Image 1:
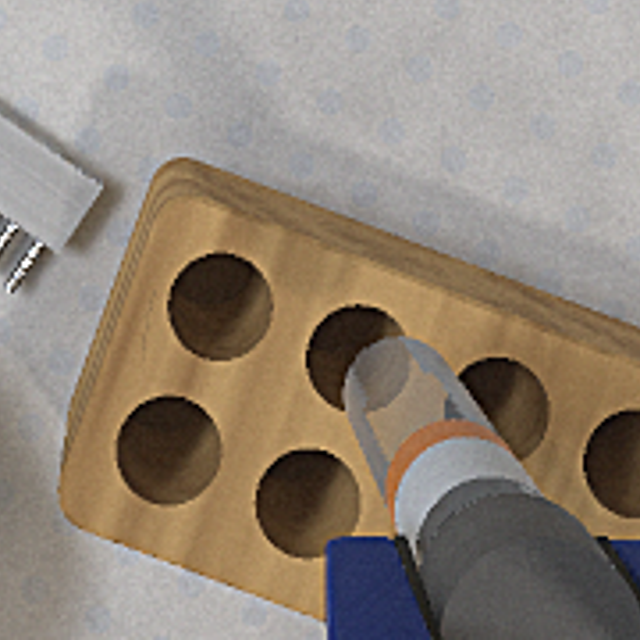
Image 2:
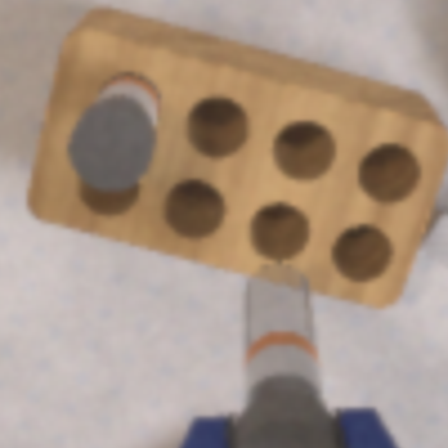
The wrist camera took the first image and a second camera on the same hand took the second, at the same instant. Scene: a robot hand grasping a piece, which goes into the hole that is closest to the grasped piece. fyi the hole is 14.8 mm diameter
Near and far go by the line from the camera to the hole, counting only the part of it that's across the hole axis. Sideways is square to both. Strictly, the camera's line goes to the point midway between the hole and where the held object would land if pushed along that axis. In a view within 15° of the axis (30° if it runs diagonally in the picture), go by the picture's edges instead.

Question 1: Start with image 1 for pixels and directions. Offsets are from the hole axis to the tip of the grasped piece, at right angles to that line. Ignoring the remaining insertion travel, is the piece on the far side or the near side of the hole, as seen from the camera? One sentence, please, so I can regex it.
It is on the near side.

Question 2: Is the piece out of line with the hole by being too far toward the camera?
Yes

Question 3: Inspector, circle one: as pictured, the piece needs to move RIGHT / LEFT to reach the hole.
Left
